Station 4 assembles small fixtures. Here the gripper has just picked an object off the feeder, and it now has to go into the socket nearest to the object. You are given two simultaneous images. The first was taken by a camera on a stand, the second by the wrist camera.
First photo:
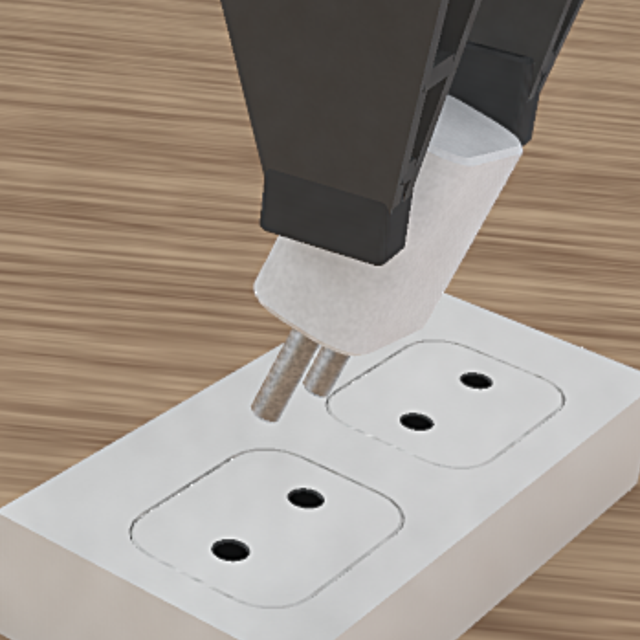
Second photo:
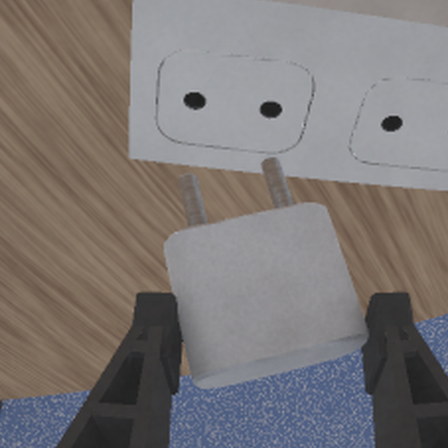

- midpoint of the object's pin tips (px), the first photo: [289, 403]
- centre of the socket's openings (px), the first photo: [269, 523]
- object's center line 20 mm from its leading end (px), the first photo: [354, 283]
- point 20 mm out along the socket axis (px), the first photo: [283, 407]
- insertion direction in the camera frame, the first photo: [-0.09, 0.84, 0.53]
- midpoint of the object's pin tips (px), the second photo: [228, 169]
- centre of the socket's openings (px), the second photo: [232, 105]
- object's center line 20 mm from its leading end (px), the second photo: [250, 249]
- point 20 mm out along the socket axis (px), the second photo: [229, 162]
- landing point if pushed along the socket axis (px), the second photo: [232, 108]
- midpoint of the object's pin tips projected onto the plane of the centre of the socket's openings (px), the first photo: [274, 526]
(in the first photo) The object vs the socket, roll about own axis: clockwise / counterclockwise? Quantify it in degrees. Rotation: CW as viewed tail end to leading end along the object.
counterclockwise, 8.3°
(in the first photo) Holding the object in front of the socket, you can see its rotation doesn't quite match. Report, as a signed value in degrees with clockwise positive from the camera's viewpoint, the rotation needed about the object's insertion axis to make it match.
+8.3 degrees
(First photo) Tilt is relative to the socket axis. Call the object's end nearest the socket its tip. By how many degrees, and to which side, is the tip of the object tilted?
20.0° to the left
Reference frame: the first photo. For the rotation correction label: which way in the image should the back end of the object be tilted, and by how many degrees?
Left, 20.0°
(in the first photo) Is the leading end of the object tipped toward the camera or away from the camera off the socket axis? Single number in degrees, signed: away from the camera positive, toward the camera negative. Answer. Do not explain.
-7.9
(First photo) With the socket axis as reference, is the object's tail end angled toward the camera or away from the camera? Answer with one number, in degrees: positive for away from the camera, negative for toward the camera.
7.9
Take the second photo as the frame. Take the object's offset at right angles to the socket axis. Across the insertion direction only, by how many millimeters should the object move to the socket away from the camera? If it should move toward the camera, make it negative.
-1.0 mm
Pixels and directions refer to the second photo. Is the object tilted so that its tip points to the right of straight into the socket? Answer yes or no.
no
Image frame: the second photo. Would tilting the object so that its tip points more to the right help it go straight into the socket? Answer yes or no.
yes
